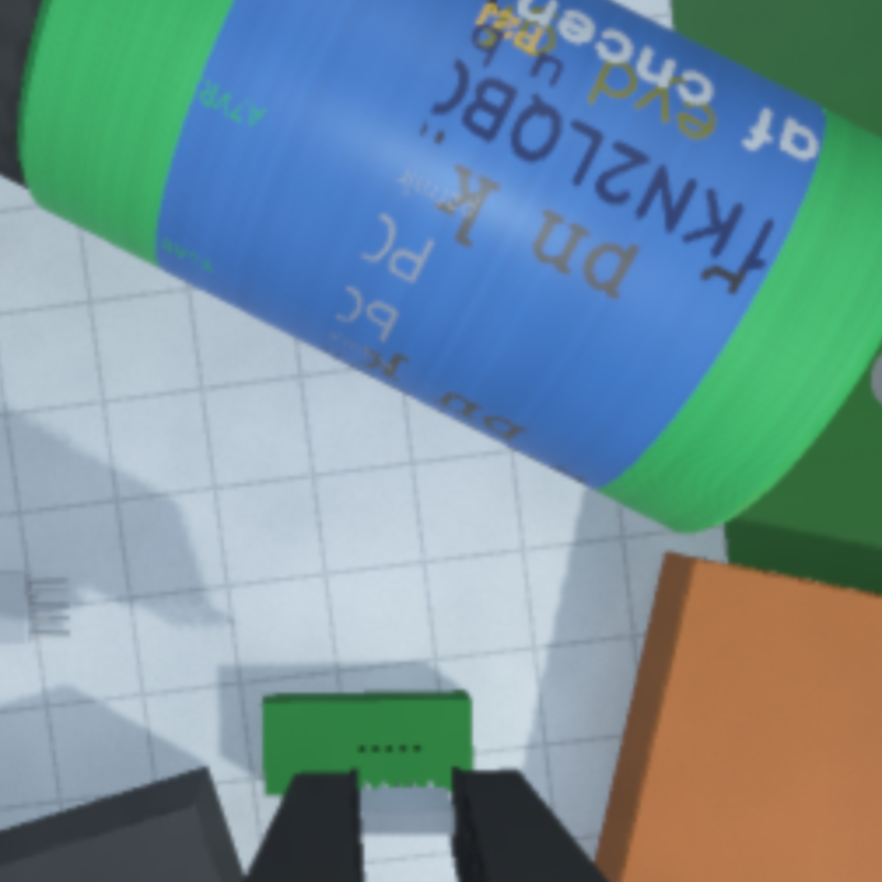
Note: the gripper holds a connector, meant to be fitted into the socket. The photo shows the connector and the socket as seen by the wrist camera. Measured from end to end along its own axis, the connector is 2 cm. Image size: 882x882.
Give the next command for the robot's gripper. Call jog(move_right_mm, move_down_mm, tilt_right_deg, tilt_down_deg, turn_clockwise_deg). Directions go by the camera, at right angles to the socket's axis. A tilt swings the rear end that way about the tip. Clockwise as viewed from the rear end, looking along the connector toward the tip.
jog(0.0, 0.1, 0, 0, 0)
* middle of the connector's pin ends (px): (398, 785)
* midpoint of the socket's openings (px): (389, 748)
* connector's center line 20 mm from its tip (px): (407, 823)
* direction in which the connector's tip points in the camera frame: [0.03, -0.07, 1.00]
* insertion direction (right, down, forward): [0.03, -0.07, 1.00]
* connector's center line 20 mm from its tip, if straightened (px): (407, 823)
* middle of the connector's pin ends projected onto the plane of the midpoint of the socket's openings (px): (389, 748)
